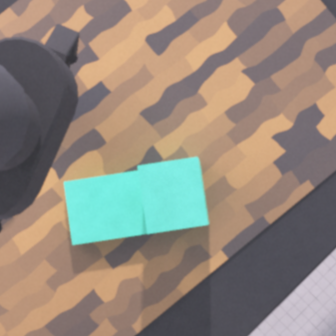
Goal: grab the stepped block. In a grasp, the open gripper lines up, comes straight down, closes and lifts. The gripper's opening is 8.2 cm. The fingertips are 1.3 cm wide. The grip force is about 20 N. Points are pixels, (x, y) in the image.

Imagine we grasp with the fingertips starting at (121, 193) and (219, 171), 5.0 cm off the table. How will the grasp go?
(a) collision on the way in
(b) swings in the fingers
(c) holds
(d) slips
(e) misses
c
